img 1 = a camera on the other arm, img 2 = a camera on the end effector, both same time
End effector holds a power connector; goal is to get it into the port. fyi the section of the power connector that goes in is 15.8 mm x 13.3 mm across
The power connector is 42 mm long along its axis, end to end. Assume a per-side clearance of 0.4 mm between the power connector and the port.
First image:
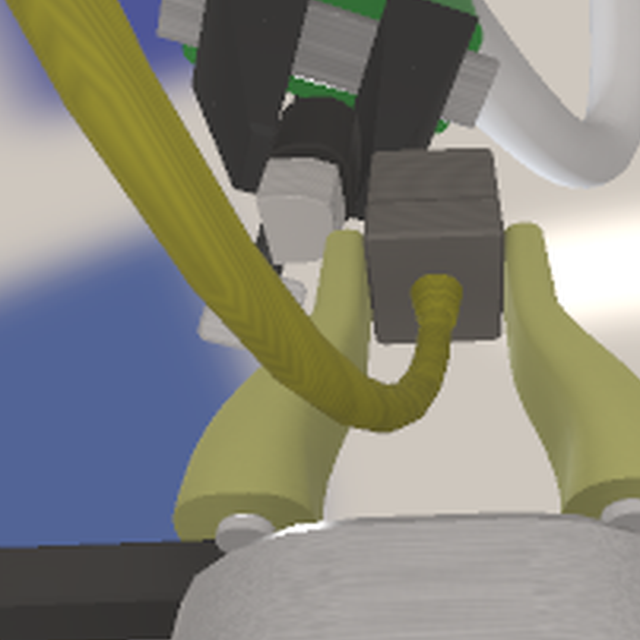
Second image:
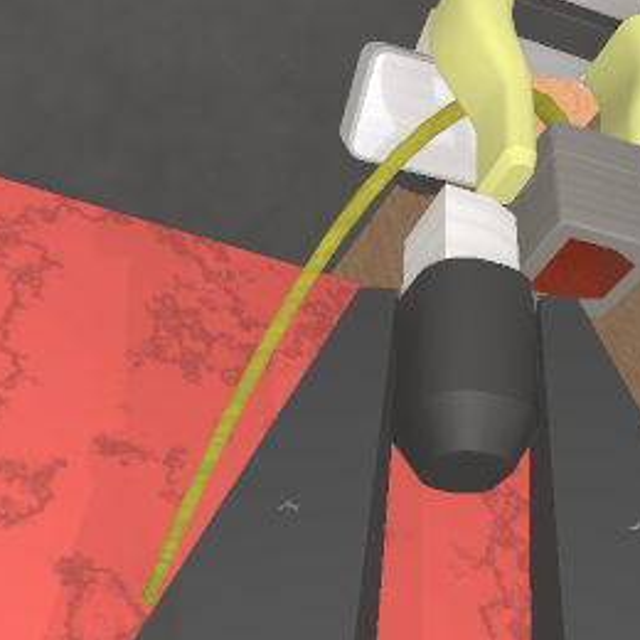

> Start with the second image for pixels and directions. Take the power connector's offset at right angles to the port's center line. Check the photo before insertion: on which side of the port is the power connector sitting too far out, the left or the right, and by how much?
The left, 20 mm
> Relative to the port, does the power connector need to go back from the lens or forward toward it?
Back from the lens, 18 mm.
